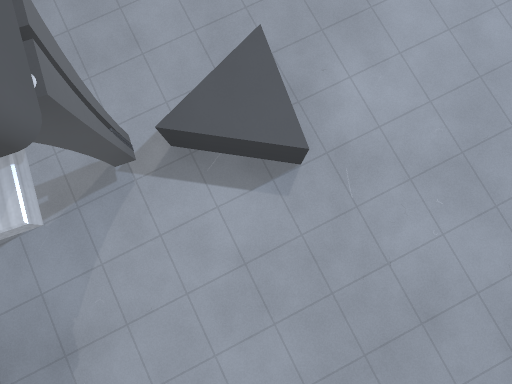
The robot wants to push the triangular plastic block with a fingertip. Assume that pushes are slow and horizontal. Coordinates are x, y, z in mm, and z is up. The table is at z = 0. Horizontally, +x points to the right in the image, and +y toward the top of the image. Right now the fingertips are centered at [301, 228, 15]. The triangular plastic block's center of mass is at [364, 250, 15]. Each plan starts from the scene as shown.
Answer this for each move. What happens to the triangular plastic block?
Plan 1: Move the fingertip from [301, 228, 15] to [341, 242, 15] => It slides along with almost no turn.
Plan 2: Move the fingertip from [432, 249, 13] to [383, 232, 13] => It slides, and turns clockwise by about 20° (seen from above).
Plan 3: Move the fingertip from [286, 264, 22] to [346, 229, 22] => It slides, and turns counterclockwise by about 35° (seen from above).
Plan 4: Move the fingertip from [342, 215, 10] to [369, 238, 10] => It slides, and turns counterclockwise by about 15° (seen from above).
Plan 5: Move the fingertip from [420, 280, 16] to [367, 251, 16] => It slides along with almost no turn.
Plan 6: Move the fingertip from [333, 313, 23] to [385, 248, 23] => It slides, and turns clockwise by about 60° (seen from above).
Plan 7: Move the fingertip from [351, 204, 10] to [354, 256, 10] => It slides, and turns clockwise by about 35° (seen from above).
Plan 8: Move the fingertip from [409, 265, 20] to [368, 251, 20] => It slides along with almost no turn.
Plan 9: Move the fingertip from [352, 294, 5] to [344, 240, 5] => It slides, and turns counterclockwise by about 20° (seen from above).
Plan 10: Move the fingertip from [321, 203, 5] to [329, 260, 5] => It slides, and turns clockwise by about 40° (seen from above).
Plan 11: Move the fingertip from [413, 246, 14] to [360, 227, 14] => It slides, and turns clockwise by about 50° (seen from above).
